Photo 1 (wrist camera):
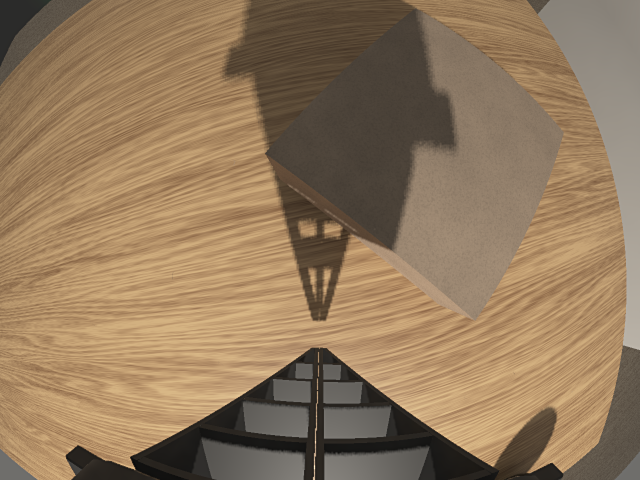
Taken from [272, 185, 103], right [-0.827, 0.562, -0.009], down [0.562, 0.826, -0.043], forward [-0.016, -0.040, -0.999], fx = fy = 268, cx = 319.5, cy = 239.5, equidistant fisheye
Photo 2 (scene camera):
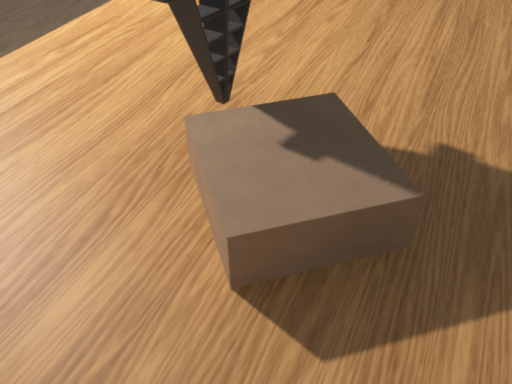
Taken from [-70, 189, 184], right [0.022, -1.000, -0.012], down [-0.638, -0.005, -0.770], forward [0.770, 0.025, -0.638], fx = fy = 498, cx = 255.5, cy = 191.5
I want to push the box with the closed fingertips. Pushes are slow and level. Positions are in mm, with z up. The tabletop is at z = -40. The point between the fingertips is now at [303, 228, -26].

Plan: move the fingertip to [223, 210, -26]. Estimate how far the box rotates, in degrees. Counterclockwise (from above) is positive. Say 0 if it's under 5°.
13

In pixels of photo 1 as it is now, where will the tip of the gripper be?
[428, 236]
